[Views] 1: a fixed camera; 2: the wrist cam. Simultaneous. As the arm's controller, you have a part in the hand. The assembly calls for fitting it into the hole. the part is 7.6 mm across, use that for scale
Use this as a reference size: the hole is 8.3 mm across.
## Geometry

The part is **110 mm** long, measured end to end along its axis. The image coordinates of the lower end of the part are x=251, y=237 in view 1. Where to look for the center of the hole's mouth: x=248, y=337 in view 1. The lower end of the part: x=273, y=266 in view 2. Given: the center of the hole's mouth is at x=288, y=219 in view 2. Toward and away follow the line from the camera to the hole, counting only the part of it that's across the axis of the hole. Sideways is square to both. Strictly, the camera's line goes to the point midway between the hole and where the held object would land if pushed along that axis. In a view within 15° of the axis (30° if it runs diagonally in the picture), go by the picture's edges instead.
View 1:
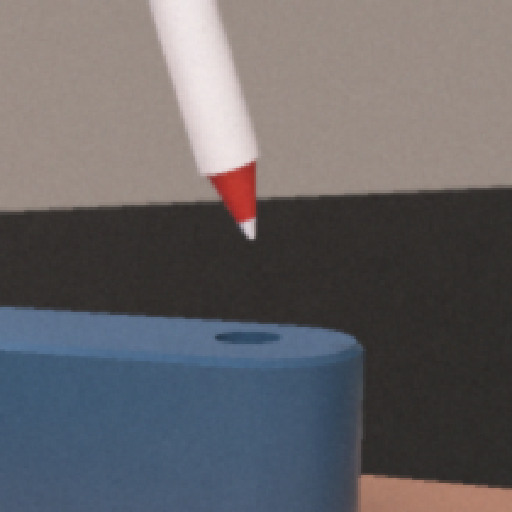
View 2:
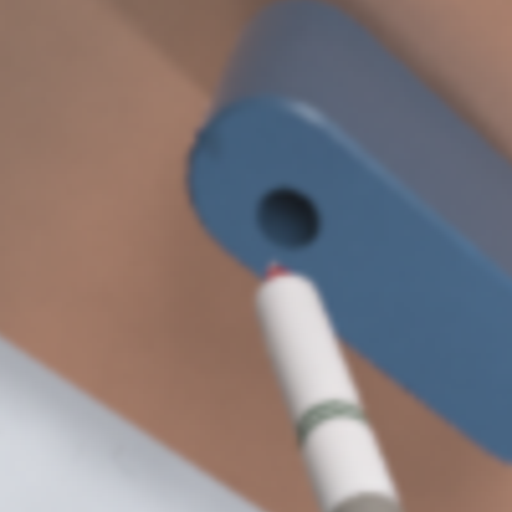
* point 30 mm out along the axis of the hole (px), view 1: x=252, y=93
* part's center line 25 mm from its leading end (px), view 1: x=195, y=44
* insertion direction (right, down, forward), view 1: [0.05, 0.96, 0.28]
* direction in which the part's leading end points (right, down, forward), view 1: [0.34, 0.89, 0.31]
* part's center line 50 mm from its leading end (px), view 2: x=358, y=505
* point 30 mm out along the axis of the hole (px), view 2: x=254, y=342
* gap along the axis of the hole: 12.4 mm
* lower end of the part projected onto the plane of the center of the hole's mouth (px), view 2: x=286, y=219
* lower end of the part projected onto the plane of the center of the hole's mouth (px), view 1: x=249, y=337

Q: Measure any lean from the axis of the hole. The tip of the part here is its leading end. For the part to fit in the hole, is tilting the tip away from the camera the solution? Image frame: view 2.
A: No

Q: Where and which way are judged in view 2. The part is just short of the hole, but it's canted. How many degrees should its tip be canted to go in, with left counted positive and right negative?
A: -16°

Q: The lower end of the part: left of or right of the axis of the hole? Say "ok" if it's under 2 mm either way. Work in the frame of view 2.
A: ok

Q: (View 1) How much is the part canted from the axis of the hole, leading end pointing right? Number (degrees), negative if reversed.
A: 16
